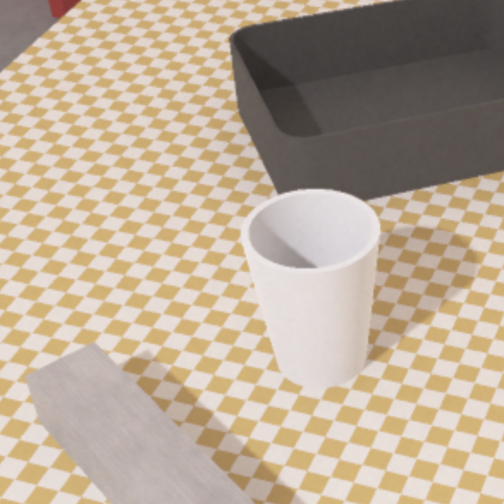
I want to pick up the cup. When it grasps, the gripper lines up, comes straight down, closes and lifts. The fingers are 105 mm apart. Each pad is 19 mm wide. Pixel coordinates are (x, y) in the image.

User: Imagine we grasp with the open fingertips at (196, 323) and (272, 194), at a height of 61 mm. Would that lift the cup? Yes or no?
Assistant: No
